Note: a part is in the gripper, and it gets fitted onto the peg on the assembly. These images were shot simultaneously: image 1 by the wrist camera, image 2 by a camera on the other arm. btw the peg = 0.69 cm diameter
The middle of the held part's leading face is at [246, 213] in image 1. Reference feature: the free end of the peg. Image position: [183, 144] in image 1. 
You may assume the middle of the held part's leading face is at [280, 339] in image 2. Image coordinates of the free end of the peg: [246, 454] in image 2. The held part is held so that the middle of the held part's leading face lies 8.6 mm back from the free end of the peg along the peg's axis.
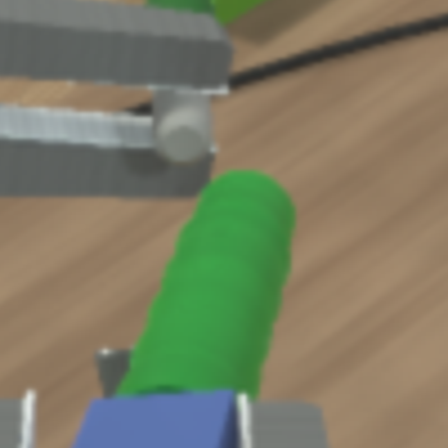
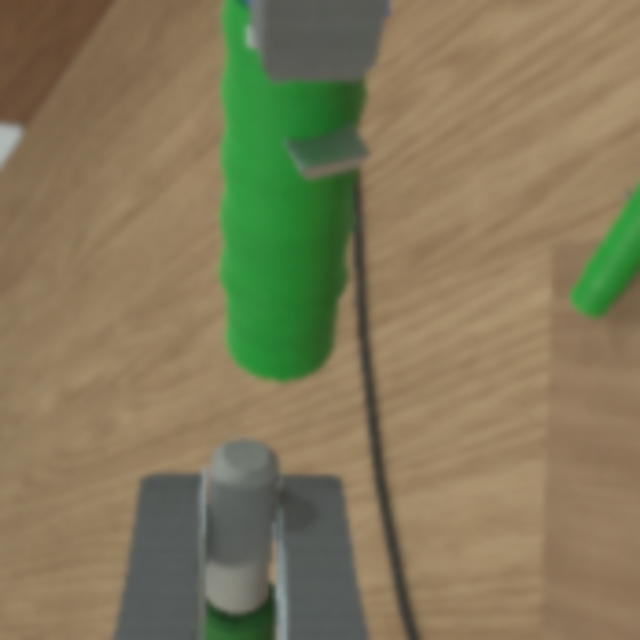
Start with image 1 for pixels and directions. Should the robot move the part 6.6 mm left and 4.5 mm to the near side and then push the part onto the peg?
No. Swing the part's back end 11° right and 5° to the far side, pivoting on its leading end. Then make that move, and guide it straight on.
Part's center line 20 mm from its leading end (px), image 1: [218, 302]
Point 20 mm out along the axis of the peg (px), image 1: [186, 236]
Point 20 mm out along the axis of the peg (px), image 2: [258, 294]
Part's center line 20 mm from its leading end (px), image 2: [287, 200]
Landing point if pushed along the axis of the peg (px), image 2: [274, 404]
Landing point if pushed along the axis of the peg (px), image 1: [243, 175]
